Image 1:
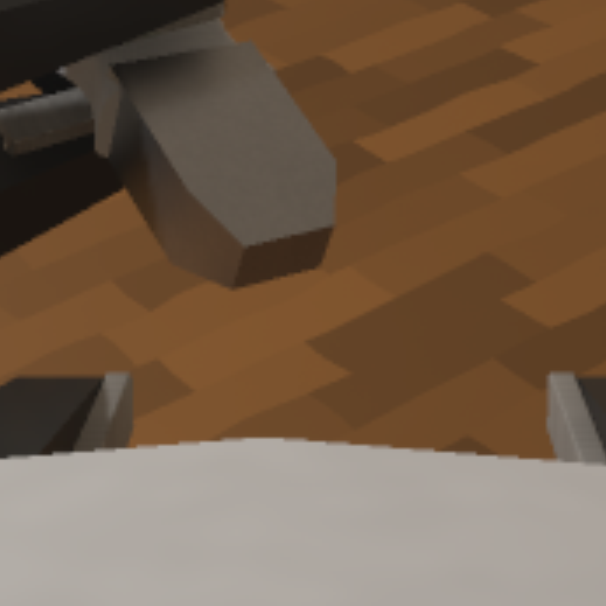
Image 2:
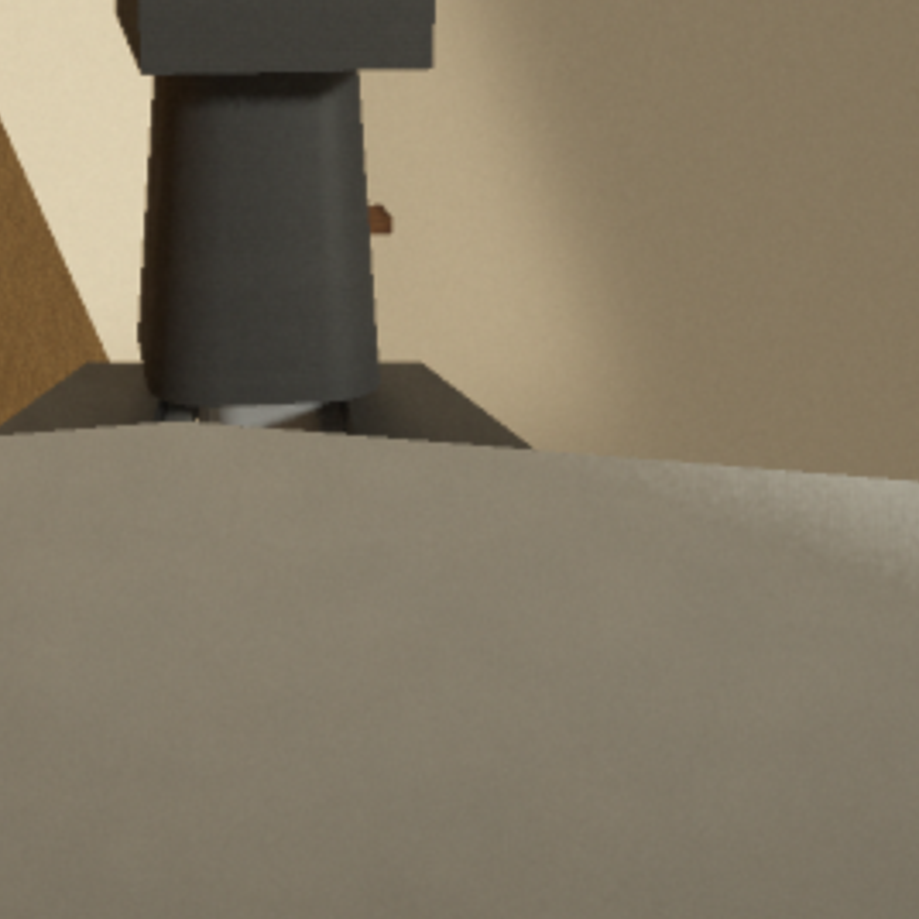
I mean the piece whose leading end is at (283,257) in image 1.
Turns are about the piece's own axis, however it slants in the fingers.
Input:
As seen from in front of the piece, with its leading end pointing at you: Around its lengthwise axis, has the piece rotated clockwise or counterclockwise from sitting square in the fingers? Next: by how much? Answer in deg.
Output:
clockwise, 7.7°
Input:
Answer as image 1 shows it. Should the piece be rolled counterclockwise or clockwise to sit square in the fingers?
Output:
counterclockwise
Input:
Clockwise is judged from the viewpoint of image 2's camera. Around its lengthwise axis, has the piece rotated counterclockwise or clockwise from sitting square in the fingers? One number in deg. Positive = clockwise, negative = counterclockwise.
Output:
-7.7
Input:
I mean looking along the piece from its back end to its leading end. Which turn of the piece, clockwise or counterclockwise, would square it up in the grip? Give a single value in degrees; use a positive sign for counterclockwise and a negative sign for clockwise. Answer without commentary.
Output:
-7.7
